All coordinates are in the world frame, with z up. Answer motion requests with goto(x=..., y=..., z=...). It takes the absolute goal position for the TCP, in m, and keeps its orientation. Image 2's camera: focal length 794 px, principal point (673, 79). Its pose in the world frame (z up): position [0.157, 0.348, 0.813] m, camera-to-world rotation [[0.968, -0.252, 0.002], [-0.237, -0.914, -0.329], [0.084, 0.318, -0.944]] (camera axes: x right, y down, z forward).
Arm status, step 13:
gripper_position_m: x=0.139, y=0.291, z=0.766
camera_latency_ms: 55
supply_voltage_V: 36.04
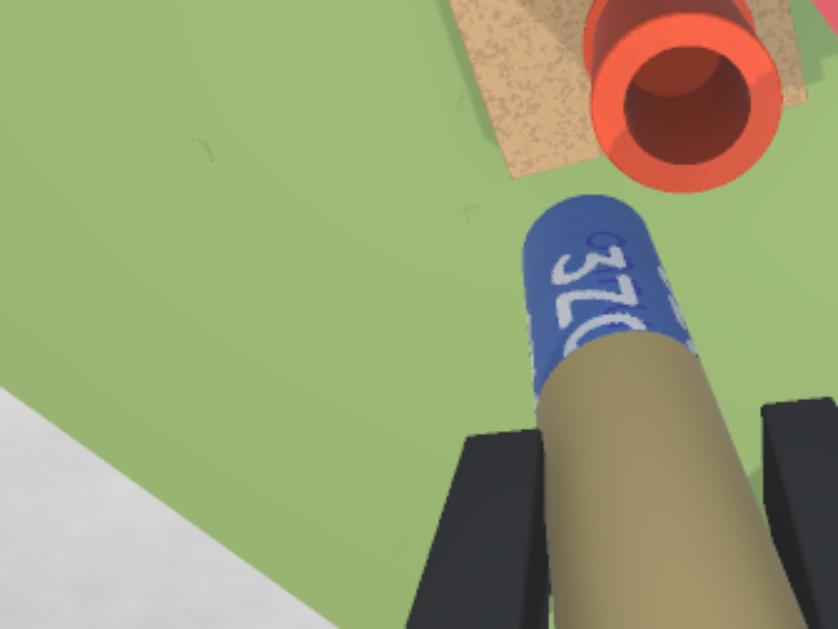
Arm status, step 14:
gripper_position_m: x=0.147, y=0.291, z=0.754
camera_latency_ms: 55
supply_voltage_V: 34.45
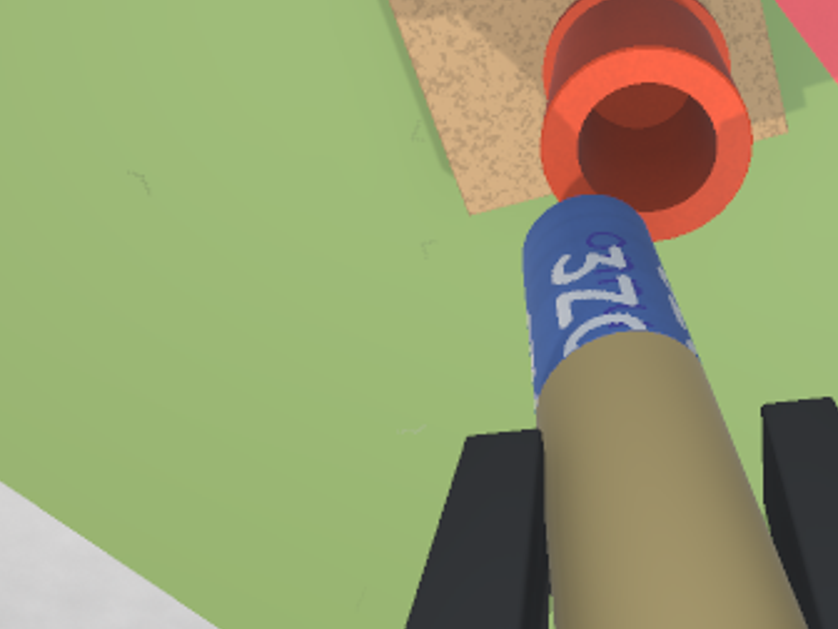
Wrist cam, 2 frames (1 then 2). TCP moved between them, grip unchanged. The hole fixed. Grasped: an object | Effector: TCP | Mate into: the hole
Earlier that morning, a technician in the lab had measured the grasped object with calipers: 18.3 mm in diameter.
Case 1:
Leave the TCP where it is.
goto(x=0.147, y=0.291, z=0.754)

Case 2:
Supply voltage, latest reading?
34.45 V

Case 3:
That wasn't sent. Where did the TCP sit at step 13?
x=0.139, y=0.291, z=0.766

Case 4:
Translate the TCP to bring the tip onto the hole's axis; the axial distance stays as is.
goto(x=0.159, y=0.301, z=0.754)
